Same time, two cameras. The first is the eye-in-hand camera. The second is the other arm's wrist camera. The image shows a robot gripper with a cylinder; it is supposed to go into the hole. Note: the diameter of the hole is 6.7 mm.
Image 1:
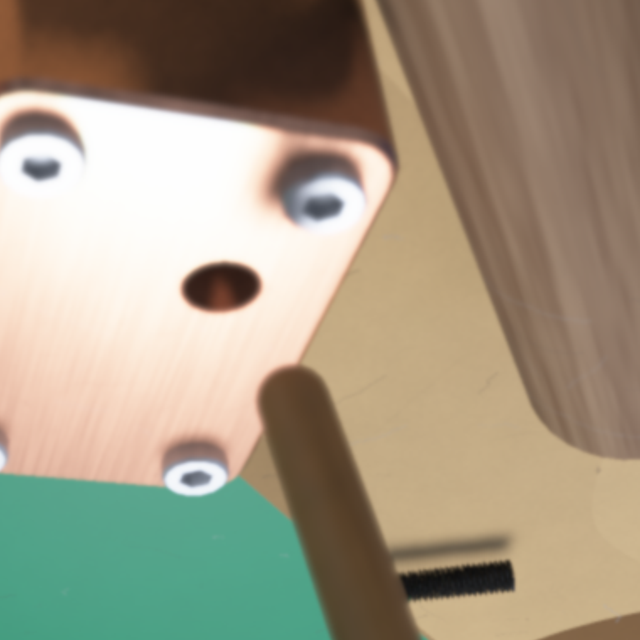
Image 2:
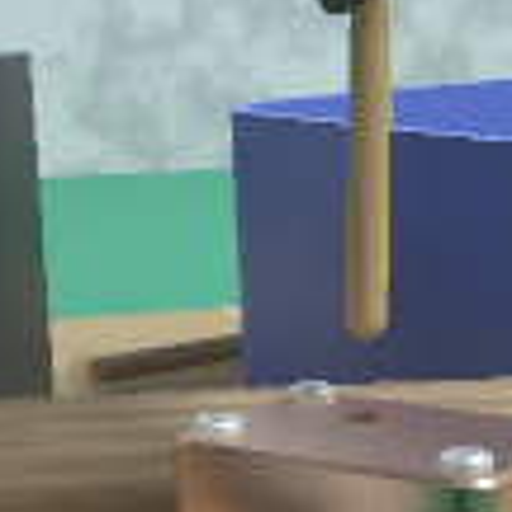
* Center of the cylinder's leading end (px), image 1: x=282, y=372
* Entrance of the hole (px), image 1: x=221, y=287
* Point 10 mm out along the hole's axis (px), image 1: x=230, y=391
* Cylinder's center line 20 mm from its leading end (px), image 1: x=368, y=617
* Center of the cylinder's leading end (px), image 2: x=366, y=339
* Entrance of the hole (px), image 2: x=368, y=417
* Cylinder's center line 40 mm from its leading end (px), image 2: x=370, y=32
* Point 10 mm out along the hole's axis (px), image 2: x=366, y=342
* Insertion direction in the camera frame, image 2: [0.04, 0.96, 0.26]
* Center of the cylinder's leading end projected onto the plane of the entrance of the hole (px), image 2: x=368, y=409
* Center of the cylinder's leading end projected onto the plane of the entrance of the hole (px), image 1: x=270, y=273
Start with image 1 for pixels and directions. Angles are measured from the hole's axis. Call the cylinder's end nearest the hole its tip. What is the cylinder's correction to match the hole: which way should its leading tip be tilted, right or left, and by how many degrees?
Right, 10 degrees
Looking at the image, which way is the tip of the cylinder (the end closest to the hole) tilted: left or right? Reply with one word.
left
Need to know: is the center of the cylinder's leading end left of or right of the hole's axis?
Right
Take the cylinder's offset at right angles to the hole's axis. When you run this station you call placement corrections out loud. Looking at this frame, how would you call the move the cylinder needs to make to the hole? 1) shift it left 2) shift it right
1
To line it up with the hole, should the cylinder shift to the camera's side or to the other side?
the other side
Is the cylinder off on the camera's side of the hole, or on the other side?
the camera's side
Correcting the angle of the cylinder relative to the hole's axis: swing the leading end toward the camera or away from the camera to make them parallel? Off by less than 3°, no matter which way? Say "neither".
neither
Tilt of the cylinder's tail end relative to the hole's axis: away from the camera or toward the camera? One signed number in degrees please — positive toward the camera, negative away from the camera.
0
